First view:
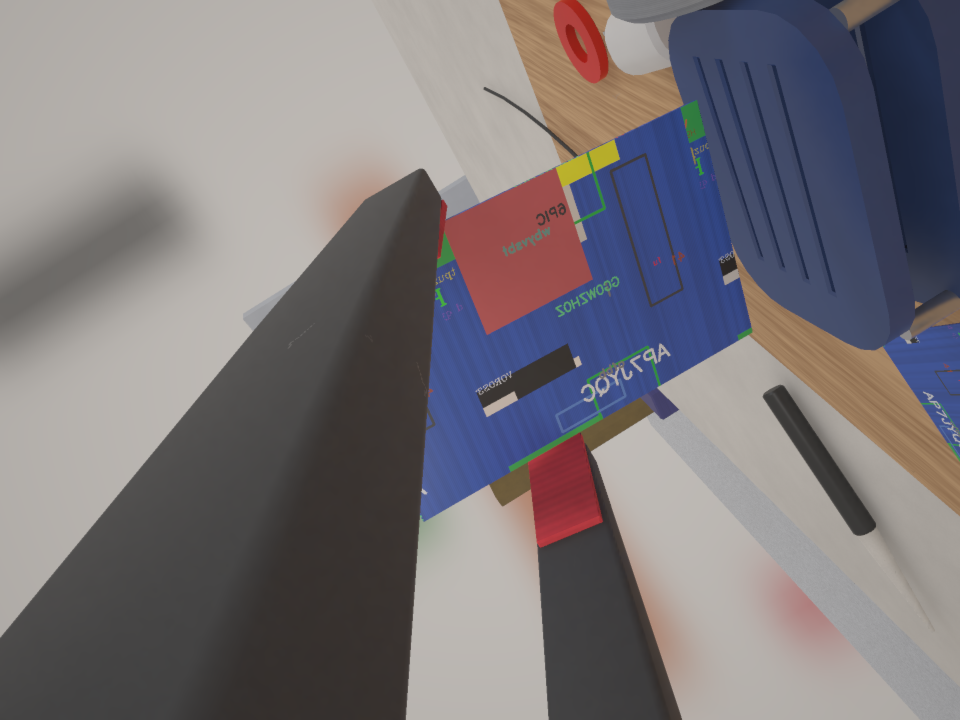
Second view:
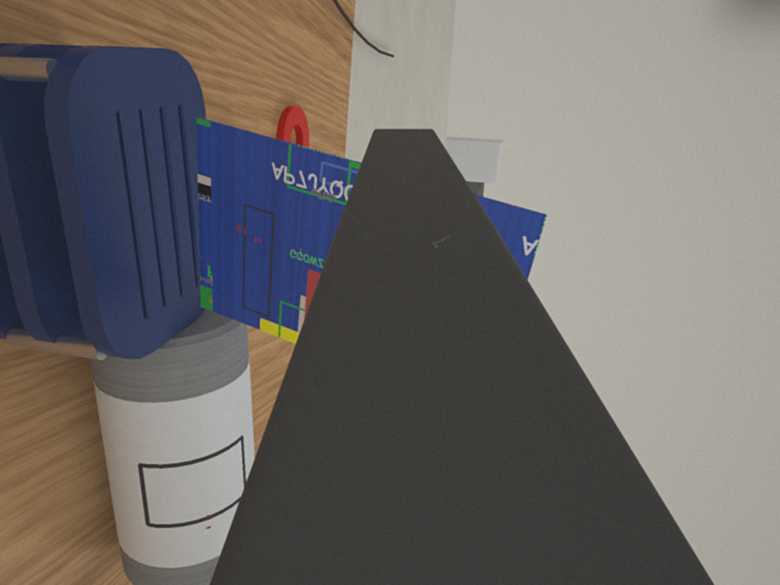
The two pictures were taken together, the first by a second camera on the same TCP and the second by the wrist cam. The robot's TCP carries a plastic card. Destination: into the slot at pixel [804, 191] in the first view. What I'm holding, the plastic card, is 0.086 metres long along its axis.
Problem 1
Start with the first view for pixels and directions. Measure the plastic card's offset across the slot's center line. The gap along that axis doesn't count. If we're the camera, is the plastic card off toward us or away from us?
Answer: away from us
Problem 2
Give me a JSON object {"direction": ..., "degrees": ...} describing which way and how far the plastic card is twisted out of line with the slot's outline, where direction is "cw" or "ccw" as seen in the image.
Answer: {"direction": "ccw", "degrees": 6}
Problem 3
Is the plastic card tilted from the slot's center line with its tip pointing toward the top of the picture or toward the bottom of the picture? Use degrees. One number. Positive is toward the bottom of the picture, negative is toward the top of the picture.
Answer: 4
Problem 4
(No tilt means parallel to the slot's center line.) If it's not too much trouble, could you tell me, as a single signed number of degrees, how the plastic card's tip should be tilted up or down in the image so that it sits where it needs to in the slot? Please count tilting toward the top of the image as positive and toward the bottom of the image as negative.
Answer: +4°
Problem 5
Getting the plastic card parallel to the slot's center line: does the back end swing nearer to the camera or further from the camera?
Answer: further
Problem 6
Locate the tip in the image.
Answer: (726, 223)
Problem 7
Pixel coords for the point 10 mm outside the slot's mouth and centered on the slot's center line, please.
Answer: (763, 216)
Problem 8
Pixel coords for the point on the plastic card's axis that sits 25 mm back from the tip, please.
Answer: (630, 274)
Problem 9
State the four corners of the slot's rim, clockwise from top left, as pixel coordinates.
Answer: (770, 70), (775, 71), (834, 292), (829, 289)
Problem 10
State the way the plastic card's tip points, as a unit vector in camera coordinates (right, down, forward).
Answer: [0.87, -0.46, 0.20]
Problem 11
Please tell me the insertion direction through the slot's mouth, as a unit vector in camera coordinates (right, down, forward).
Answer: [0.85, -0.53, 0.00]
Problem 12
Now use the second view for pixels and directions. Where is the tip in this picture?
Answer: (199, 219)
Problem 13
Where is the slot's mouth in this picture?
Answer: (134, 221)
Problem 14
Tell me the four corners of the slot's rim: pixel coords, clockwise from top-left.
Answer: (117, 116), (121, 115), (148, 314), (145, 316)
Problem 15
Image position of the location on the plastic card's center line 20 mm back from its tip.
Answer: (263, 241)
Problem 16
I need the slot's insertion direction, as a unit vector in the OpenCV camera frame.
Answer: [-0.97, -0.11, 0.22]
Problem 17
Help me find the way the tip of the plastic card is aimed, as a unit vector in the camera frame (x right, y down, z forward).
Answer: [-0.91, -0.31, 0.28]
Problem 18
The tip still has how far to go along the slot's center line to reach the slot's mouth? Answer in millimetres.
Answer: 15 mm
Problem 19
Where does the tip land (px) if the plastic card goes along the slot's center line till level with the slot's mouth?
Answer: (148, 214)
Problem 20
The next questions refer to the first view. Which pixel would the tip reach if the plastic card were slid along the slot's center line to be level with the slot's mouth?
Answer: (785, 186)
